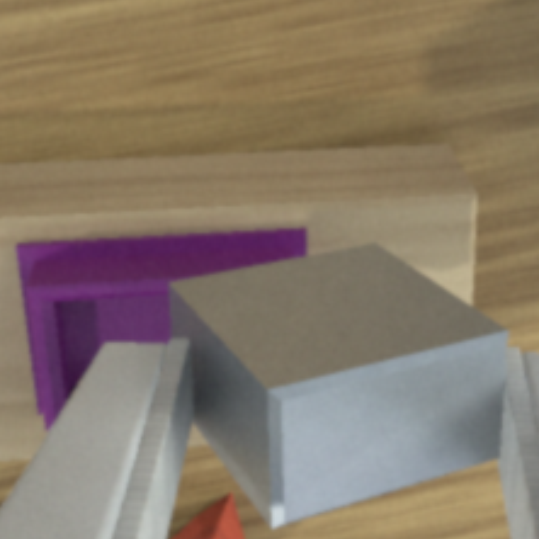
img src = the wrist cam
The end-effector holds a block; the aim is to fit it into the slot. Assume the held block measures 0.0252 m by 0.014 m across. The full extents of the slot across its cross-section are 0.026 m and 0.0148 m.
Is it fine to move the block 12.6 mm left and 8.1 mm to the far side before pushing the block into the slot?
Not yet. Swing the block's rear end 20 degrees left and 5 degrees to the far side, pivoting on its leading end. Then make that move, and slide it straight in.

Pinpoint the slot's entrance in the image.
(168, 353)

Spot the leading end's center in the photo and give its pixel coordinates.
(275, 316)

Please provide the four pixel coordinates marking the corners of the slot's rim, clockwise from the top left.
(51, 306), (274, 293), (277, 398), (64, 413)

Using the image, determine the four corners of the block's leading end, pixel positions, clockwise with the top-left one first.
(174, 285), (365, 248), (365, 343), (180, 387)

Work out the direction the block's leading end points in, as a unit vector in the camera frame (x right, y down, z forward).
[-0.46, -0.27, 0.85]

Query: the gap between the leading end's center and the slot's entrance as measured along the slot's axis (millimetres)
6.2

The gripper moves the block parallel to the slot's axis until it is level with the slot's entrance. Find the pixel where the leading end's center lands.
(271, 290)
